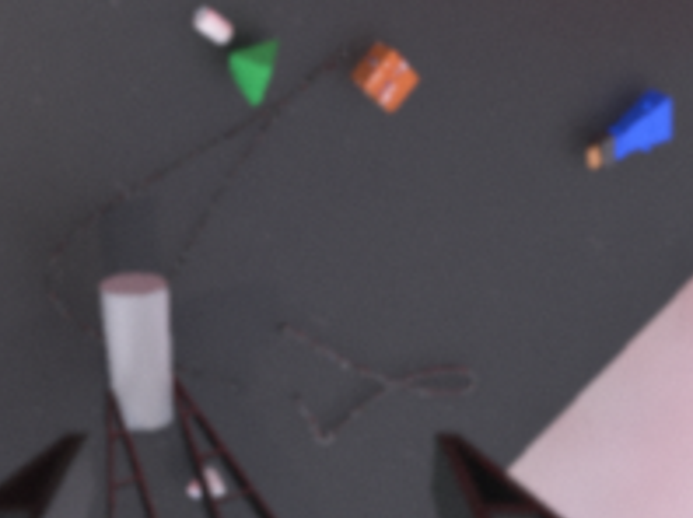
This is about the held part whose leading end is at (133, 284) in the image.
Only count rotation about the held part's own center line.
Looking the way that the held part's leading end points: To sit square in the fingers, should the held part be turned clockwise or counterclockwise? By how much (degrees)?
Clockwise, 19 degrees
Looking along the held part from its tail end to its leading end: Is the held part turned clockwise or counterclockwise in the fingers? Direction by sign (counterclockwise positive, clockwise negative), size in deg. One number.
19
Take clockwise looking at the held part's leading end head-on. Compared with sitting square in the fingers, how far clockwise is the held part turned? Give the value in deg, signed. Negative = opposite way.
19
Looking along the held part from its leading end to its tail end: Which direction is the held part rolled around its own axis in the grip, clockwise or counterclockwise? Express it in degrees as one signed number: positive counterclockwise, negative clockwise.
-19
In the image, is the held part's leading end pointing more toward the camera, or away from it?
Toward
